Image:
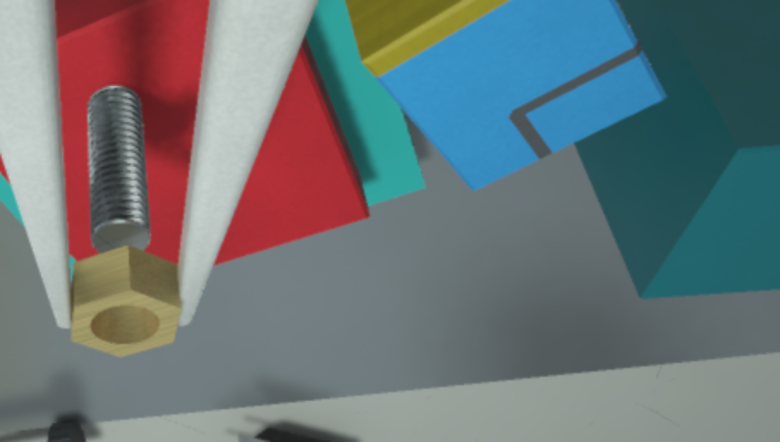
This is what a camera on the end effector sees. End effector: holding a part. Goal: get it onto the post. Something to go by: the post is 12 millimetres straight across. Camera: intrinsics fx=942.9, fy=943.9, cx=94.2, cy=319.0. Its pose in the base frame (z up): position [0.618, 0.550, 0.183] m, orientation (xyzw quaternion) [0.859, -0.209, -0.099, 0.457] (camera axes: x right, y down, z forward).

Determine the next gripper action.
It's lined up and straight, so push it straight on.
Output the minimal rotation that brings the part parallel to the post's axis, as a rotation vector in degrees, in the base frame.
[0, 0, 0]
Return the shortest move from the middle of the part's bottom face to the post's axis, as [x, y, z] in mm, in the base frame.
[0.0, 0.1, 0.0]
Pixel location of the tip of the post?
[120, 240]
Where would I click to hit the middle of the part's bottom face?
[123, 280]
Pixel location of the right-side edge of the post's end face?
[150, 239]
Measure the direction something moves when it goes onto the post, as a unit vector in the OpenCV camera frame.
[-0.02, -0.83, 0.56]
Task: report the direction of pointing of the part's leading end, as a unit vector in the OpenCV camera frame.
[-0.02, -0.83, 0.56]
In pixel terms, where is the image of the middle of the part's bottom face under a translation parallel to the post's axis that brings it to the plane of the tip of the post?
[121, 241]
